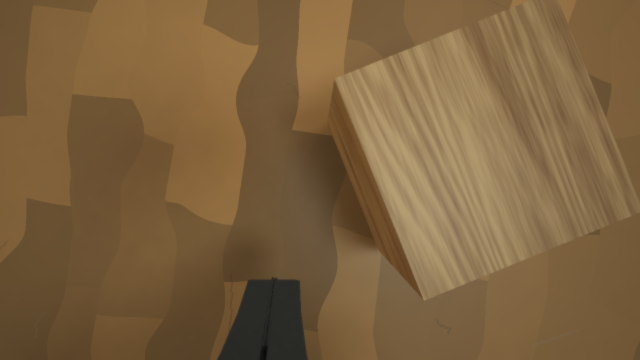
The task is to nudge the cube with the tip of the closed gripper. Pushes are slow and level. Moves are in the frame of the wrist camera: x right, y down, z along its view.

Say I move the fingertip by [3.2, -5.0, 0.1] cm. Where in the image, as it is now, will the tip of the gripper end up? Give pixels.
[385, 114]

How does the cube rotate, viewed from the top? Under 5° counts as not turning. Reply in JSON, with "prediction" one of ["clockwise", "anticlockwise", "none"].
{"prediction": "clockwise"}
